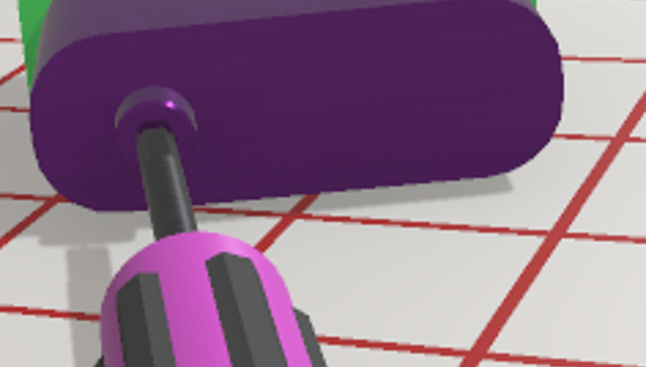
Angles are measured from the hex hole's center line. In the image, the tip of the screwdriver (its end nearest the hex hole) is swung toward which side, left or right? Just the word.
left
